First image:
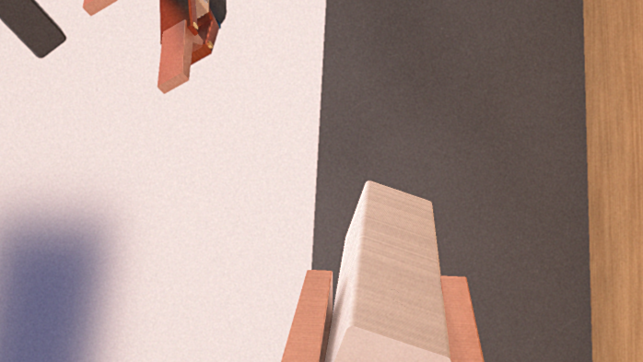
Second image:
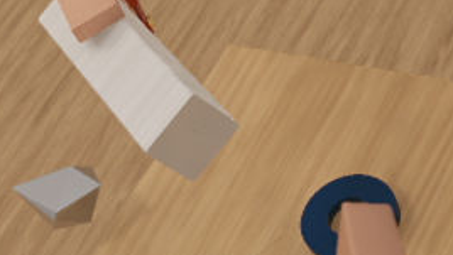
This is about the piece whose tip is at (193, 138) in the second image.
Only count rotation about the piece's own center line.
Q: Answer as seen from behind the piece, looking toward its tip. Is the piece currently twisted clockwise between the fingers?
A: yes
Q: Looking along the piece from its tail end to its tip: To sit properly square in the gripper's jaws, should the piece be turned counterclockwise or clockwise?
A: counterclockwise
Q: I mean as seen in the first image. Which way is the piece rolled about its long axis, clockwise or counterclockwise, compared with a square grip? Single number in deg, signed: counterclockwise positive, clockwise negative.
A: -17.4
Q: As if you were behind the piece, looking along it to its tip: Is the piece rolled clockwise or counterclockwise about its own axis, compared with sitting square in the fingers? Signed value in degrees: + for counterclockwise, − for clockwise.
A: -17.4
